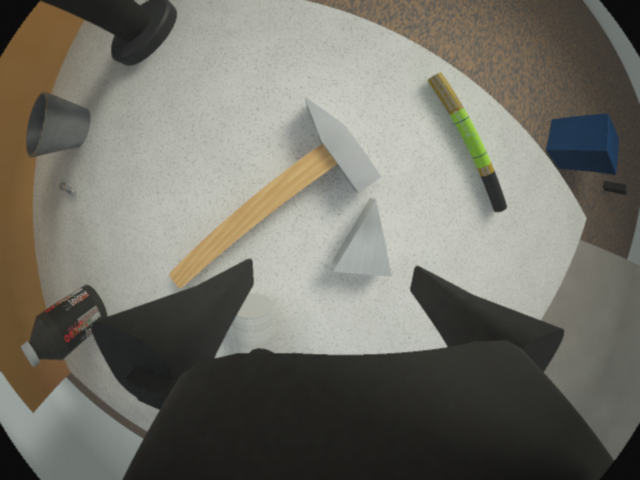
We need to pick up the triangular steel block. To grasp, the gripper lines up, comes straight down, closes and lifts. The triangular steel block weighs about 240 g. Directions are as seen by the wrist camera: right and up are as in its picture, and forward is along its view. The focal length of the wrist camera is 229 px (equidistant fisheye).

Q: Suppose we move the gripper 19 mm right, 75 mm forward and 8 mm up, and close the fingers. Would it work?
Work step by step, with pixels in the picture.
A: Open fingertips: (301, 249) and (398, 254)
Their height above the table: 6 mm
Way in: clear.
The fingers overlap it by 15 mm from their tips.
Width at the pads: 43 mm
Once gripped, the pads press on it about 20° from head-on.
Weight: about 240 g
Center of mass: (365, 246), 7 mm horizontally from the middle of where it's gripped
The pads can hold that.
Answer: Yes.

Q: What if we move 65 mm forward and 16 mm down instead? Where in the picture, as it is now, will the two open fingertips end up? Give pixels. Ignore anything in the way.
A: (277, 280) and (380, 284)

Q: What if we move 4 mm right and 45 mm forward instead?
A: (277, 263) and (393, 268)

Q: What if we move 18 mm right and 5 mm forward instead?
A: (289, 271) and (436, 275)

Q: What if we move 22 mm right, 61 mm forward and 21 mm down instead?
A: (304, 288) and (407, 290)

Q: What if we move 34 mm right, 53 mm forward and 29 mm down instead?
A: (319, 300) and (422, 301)

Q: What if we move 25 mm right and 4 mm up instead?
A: (301, 264) and (450, 268)

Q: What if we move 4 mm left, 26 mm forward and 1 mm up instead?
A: (259, 264) and (391, 270)

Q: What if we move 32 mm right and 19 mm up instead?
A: (315, 235) and (461, 243)
